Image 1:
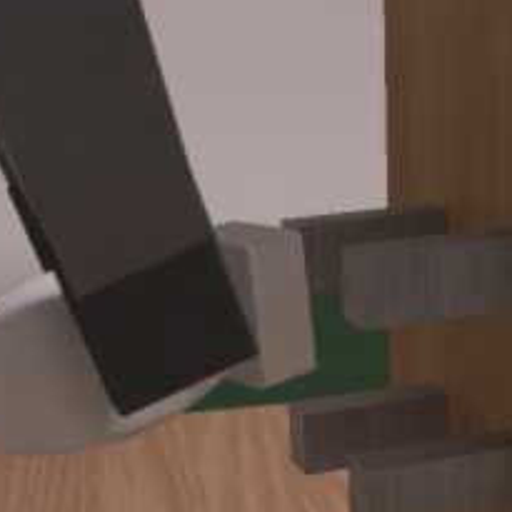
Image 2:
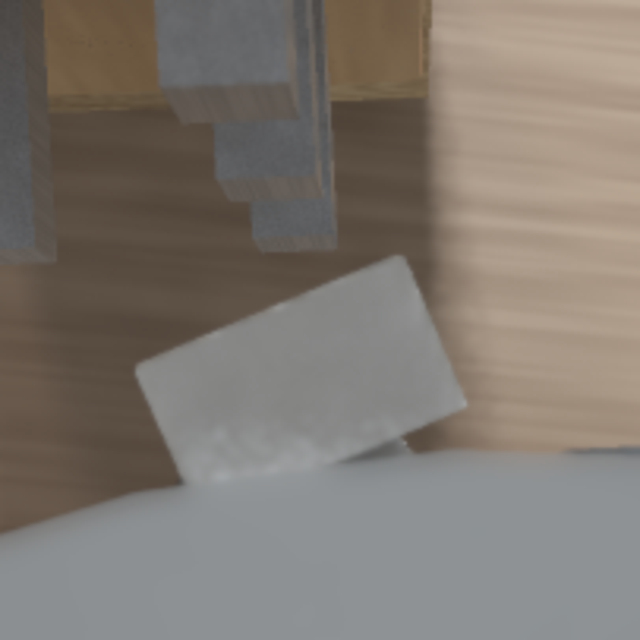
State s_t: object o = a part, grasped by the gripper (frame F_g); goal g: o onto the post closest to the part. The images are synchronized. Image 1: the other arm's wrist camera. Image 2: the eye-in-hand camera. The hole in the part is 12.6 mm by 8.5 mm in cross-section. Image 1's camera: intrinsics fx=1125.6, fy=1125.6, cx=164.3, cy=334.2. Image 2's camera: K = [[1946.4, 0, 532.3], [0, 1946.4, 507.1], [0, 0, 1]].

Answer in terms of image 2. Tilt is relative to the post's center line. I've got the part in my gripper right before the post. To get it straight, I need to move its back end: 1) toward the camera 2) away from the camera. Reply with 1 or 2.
1
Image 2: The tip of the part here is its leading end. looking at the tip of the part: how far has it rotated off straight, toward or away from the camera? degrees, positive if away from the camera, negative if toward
-3°
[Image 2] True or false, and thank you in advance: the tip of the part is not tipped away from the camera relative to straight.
True
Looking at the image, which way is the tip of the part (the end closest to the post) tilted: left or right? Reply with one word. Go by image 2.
left
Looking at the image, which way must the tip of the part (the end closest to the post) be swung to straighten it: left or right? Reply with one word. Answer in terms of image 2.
right
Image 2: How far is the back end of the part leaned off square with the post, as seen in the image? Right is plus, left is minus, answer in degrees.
21°
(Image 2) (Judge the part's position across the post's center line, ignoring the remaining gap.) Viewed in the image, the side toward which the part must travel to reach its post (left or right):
Left
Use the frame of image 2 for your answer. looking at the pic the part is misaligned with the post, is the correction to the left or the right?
to the left
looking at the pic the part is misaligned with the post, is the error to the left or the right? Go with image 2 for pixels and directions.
to the right
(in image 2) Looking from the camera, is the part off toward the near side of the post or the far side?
Near side
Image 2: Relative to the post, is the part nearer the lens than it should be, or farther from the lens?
Nearer
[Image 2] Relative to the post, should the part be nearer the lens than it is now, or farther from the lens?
Farther
